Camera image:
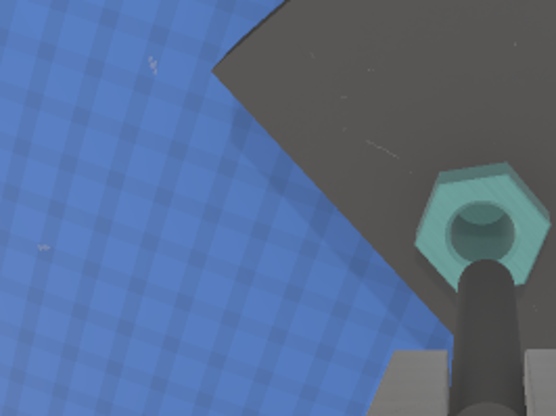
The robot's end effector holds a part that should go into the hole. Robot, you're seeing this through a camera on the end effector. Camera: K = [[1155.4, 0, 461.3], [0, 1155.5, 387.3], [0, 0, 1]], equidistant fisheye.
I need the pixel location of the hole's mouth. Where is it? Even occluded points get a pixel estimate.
[482, 235]
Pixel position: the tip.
[486, 286]
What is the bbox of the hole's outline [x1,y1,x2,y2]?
[449, 205, 515, 266]
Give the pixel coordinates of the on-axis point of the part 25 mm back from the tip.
[486, 334]
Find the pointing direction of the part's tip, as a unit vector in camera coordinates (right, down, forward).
[0.02, -0.35, 0.94]
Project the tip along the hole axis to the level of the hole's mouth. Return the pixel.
[485, 252]
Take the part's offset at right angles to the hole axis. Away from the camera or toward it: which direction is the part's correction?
Toward the camera.
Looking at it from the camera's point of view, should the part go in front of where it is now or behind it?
front
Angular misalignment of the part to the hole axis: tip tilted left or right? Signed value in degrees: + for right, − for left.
0.3
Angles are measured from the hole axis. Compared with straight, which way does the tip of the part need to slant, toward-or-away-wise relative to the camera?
Toward the camera
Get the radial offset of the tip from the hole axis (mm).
3.0 mm
